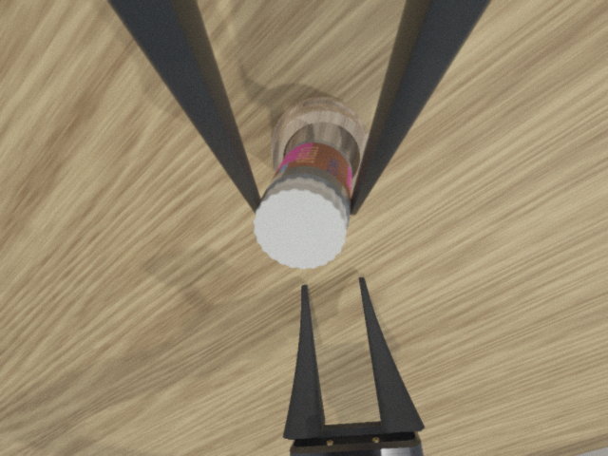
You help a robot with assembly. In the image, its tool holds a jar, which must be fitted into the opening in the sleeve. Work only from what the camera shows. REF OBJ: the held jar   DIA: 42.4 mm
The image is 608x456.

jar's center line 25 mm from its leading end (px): [311, 191]
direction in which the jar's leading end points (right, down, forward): [0.14, -0.52, 0.84]
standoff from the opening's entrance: 9 mm
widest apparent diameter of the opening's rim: 78 px
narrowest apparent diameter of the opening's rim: 72 px

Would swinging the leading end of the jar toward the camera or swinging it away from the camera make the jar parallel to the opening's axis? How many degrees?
toward, 5 degrees

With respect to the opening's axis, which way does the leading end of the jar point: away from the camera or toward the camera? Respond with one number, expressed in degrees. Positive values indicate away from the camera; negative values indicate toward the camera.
5
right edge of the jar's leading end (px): [348, 171]

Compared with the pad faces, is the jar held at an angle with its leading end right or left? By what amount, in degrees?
right, 9 degrees
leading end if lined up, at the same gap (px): [322, 167]
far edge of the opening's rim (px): [324, 194]

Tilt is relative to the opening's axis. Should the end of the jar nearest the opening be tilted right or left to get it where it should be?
left
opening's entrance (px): [321, 160]
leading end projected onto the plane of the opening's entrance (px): [315, 167]

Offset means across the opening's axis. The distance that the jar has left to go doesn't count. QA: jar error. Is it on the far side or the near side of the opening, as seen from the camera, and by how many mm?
Far side, 4 mm

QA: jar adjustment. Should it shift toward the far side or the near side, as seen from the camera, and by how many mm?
Near side, 4 mm
